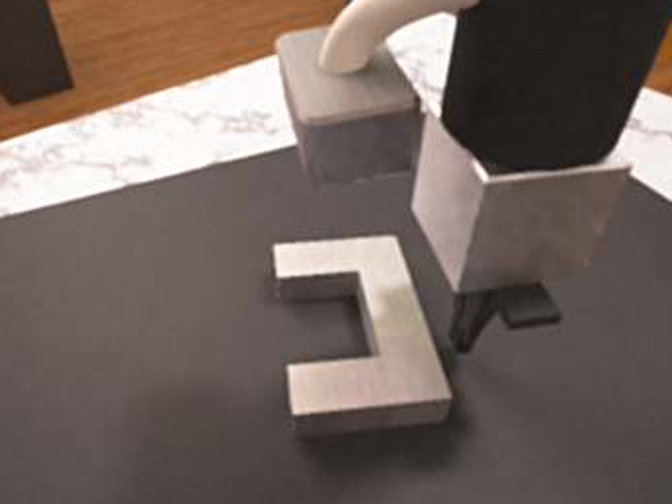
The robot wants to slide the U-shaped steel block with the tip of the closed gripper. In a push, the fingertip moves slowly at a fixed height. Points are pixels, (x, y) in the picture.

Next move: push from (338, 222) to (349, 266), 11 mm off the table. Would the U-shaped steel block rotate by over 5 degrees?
No
